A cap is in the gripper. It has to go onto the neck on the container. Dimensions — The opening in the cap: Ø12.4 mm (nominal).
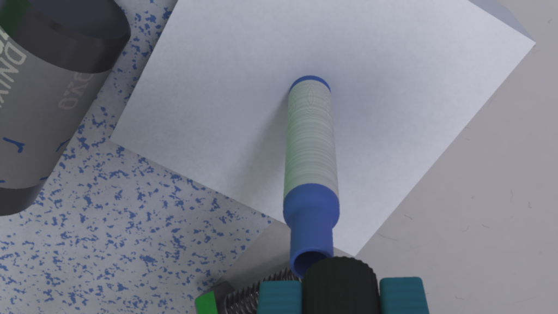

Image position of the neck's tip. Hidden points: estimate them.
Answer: (311, 264)
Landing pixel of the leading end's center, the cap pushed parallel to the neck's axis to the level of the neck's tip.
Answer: (337, 260)
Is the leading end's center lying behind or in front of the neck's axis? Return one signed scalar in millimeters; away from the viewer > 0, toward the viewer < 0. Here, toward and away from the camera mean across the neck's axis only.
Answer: -1.3
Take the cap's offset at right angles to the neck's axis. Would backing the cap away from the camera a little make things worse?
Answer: No
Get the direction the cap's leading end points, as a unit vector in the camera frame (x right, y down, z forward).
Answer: [0.03, -0.58, 0.81]
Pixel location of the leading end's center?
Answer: (339, 283)
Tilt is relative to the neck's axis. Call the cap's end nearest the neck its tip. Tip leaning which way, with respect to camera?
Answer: Toward the camera.
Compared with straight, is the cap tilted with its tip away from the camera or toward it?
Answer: It's tilted with its tip toward the camera.
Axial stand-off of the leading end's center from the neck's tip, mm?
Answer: 7.8 mm
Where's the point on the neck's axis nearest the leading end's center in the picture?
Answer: (312, 287)
